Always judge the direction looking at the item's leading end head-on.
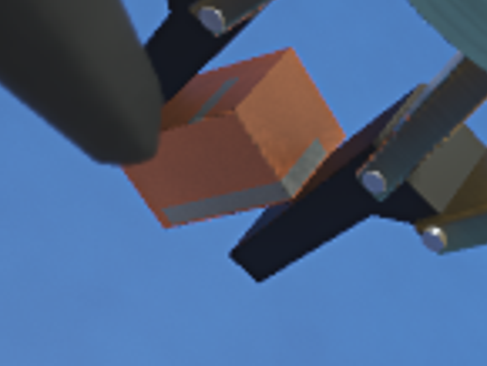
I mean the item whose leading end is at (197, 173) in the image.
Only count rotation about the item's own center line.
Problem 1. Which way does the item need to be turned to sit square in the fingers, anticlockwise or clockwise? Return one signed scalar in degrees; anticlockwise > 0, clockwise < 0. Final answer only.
19
